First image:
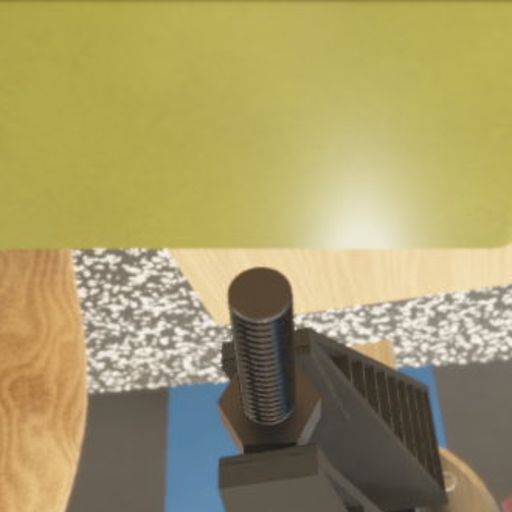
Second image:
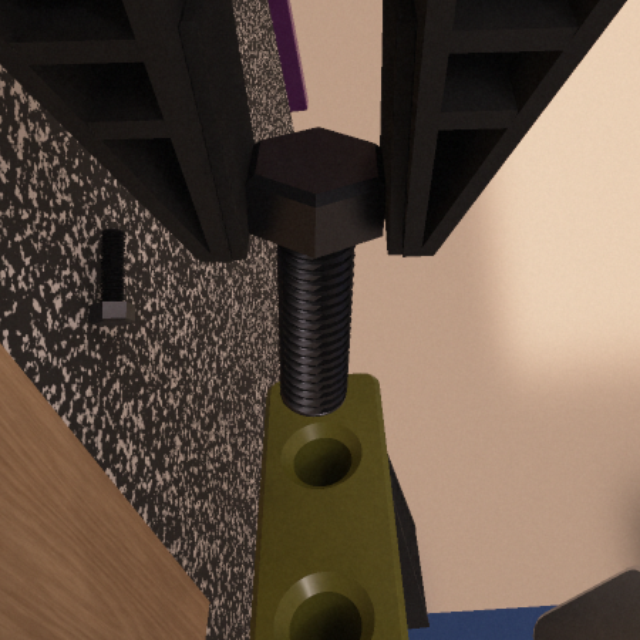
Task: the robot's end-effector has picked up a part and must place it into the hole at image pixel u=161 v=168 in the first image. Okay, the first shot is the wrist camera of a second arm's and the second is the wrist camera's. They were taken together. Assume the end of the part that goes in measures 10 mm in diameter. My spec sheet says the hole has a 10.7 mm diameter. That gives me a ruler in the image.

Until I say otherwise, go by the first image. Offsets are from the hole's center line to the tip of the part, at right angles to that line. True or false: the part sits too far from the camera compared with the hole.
False

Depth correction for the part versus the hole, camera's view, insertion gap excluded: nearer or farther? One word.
farther

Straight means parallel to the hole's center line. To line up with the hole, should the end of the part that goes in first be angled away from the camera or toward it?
toward

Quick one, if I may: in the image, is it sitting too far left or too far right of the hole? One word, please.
right

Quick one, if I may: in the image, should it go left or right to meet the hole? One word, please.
left

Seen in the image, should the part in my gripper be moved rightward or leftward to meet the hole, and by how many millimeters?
Leftward, 11.0 mm
